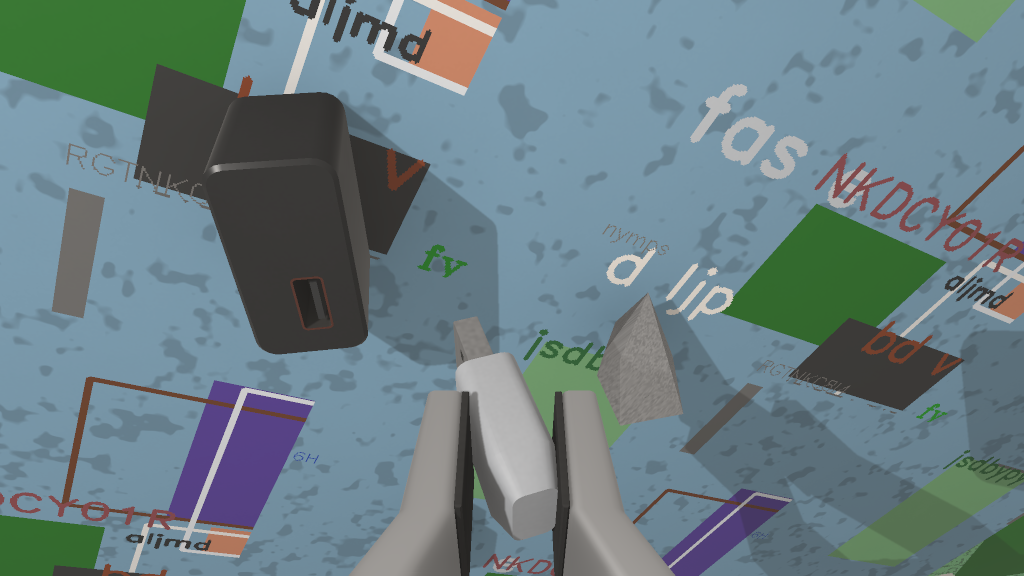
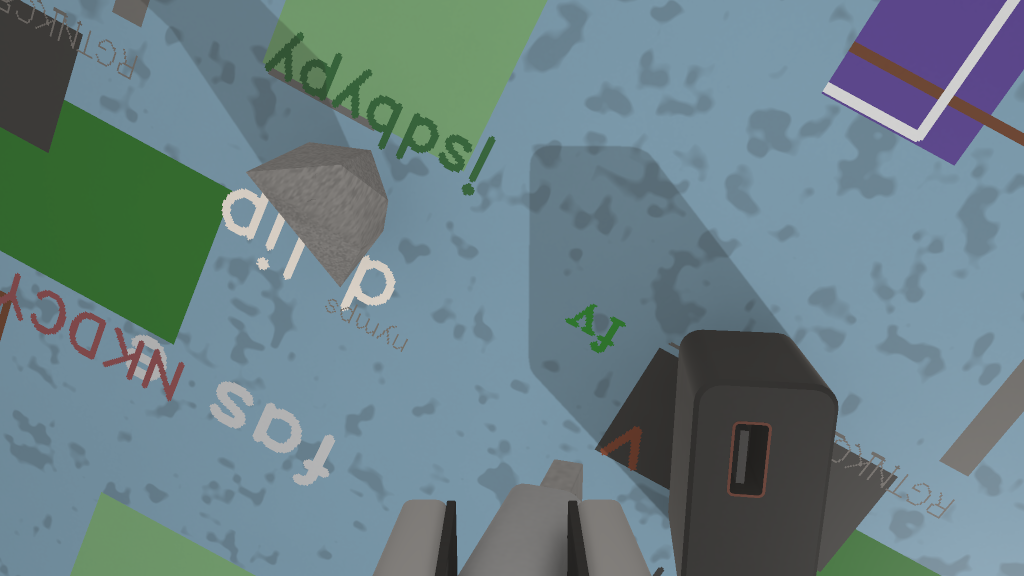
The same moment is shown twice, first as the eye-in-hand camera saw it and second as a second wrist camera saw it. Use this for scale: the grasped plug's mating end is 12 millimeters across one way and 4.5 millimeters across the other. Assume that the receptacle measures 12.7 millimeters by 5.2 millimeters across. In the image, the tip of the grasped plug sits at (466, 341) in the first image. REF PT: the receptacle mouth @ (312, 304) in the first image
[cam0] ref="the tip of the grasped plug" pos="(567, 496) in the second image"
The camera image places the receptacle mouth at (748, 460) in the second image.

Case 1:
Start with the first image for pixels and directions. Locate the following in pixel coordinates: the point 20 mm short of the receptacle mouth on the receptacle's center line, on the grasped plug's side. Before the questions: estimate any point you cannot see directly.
(303, 381)
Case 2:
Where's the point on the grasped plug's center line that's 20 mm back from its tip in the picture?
(499, 425)
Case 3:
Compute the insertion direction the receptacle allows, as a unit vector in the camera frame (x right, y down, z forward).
[-0.14, -0.65, 0.75]
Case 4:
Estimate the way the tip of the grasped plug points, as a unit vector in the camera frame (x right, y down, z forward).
[-0.32, -0.62, 0.71]
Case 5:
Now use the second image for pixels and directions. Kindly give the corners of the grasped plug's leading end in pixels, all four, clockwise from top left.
(553, 458), (583, 463), (581, 534), (552, 529)
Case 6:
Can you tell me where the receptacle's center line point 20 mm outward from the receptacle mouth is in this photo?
(777, 532)
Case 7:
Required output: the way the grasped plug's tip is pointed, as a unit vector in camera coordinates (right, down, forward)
[0.32, -0.24, 0.92]
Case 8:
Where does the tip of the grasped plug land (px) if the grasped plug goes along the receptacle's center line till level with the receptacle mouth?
(572, 449)
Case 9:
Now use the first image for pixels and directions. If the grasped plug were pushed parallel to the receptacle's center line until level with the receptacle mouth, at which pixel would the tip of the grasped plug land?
(460, 289)
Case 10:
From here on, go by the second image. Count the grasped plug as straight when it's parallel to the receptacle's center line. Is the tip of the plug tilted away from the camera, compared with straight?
Yes
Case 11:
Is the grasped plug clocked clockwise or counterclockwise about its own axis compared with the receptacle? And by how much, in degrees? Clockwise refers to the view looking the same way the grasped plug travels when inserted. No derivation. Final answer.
0.0 degrees
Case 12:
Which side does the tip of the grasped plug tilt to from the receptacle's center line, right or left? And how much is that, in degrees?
10.3 degrees right
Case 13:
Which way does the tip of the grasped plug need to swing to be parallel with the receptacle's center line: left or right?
Left
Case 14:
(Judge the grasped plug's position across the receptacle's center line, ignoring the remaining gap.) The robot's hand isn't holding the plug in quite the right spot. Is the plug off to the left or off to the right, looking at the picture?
It's off to the left.
